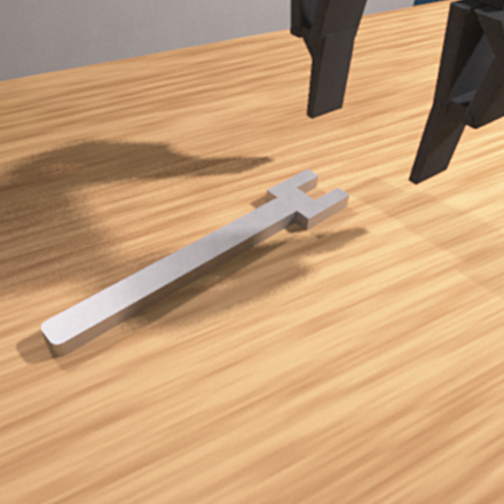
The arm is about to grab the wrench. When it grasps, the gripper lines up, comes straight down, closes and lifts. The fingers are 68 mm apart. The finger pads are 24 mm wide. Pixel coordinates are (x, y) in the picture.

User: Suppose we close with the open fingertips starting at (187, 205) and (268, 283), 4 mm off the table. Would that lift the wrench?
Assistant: Yes.
